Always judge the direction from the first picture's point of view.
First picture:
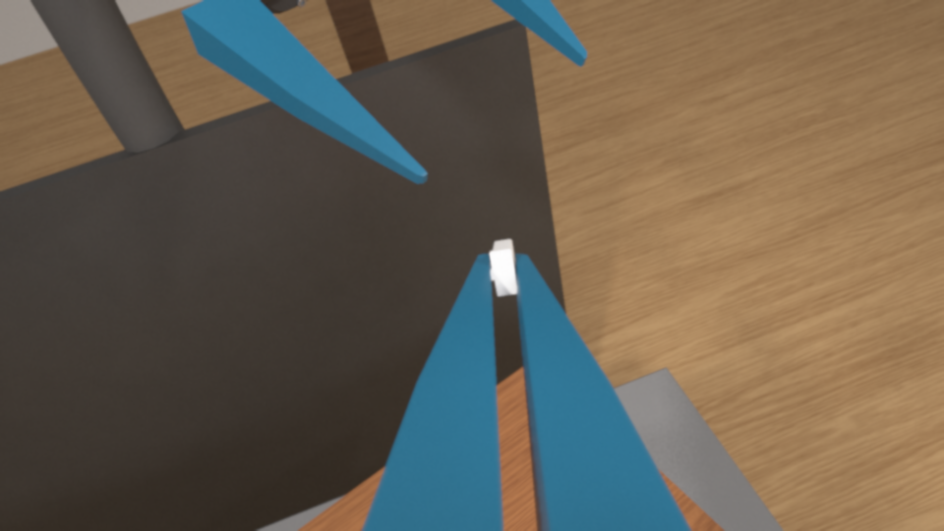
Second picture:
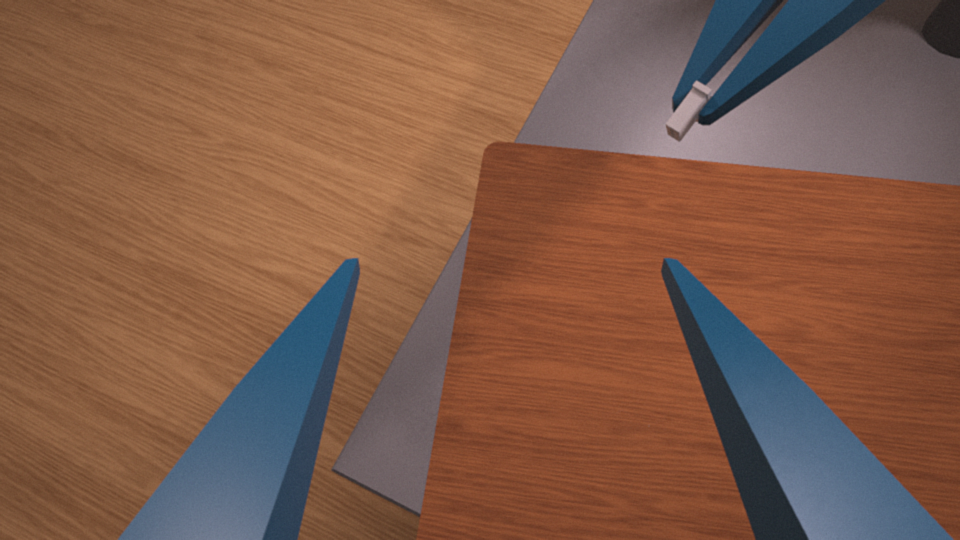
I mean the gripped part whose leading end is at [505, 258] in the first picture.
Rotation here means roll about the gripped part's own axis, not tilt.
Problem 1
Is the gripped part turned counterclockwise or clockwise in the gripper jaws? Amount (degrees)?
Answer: counterclockwise, 10 degrees
